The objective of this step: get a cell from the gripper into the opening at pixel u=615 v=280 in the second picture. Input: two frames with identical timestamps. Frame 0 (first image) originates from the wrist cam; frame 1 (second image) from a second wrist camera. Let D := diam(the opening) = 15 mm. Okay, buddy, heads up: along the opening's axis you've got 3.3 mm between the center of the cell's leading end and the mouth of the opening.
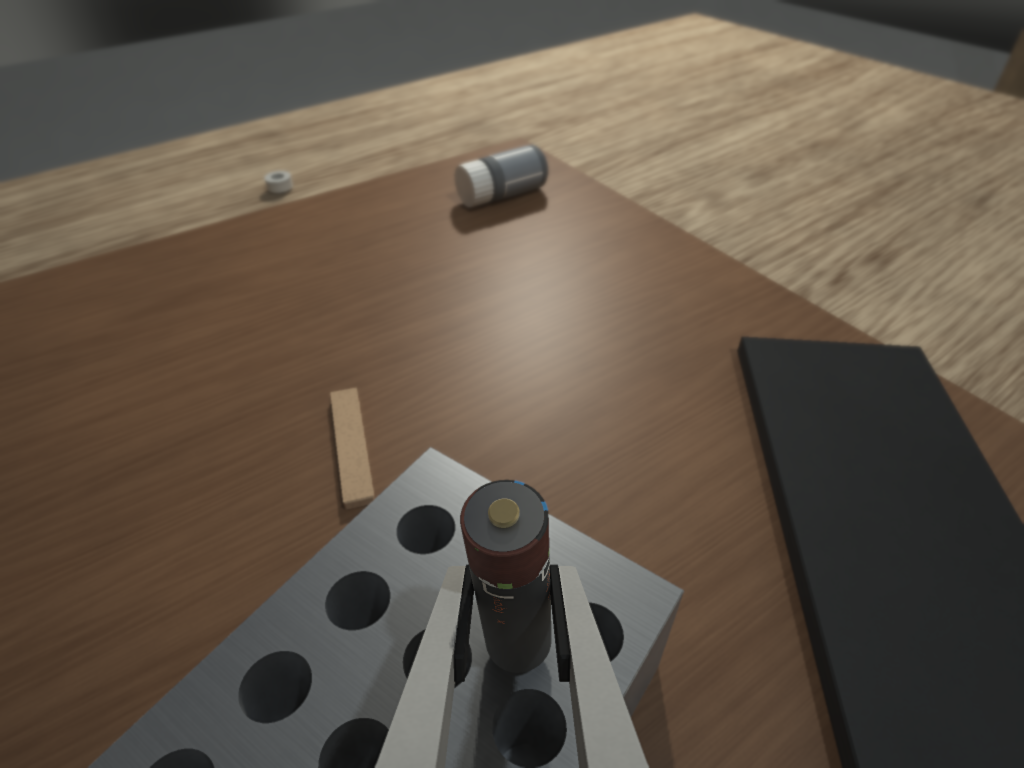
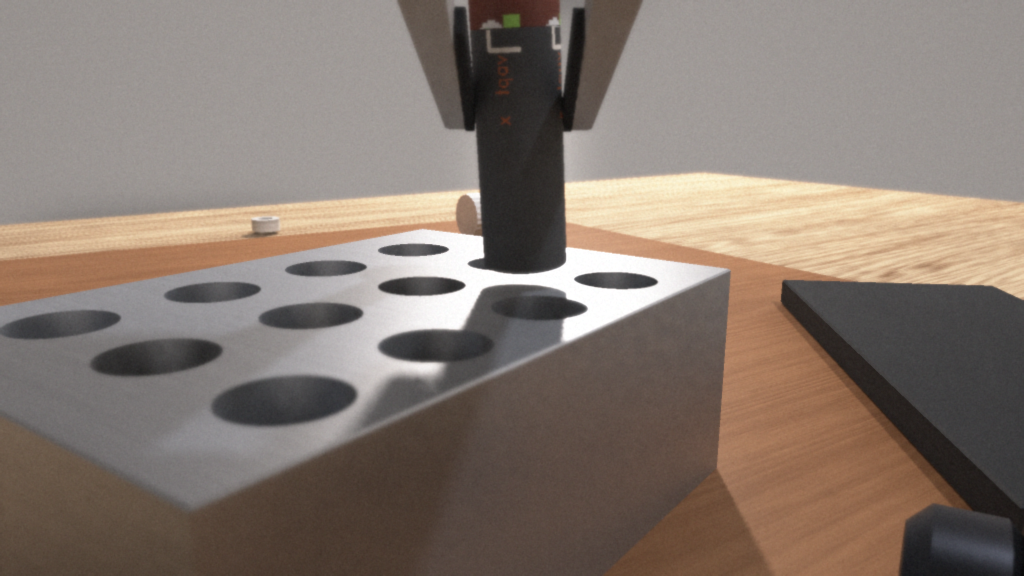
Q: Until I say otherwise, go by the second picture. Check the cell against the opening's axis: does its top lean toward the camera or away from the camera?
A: toward

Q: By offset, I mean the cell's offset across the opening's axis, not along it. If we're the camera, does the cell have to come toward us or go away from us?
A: away from us

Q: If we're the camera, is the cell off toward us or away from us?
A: toward us

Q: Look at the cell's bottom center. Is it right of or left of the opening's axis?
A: left

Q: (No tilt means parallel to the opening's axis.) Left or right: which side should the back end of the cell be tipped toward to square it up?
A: Right

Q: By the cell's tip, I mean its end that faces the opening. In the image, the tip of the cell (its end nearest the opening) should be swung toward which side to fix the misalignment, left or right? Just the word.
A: left
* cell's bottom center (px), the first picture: (518, 639)
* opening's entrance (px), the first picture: (590, 633)
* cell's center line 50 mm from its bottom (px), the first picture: (504, 515)
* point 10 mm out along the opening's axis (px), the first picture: (593, 610)
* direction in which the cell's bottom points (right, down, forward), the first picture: [0.05, 0.68, 0.73]
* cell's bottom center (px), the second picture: (525, 264)
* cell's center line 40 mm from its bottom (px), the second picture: (514, 19)
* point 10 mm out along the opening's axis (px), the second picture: (617, 223)
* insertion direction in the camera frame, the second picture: [-0.01, 0.97, 0.23]
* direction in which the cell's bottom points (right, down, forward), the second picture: [0.05, 0.95, 0.30]
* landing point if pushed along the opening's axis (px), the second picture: (525, 283)
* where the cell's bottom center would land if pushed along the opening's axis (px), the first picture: (518, 646)

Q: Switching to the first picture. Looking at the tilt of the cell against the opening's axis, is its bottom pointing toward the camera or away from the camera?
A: away
